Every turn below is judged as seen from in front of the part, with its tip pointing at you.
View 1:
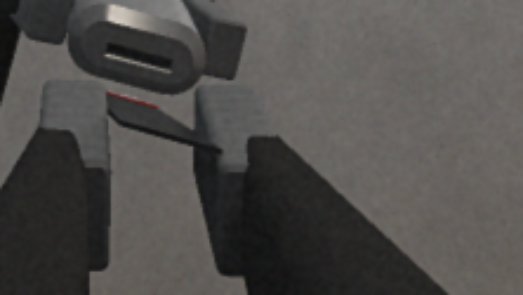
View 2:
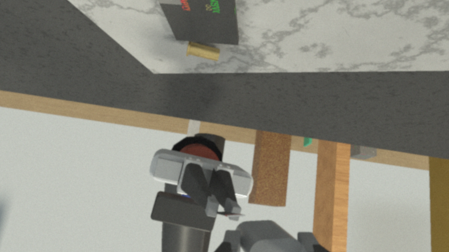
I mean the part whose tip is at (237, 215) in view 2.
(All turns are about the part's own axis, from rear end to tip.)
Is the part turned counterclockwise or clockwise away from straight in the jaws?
Counterclockwise
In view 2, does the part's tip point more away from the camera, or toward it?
Toward
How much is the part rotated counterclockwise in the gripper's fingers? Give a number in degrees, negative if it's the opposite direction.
13.6
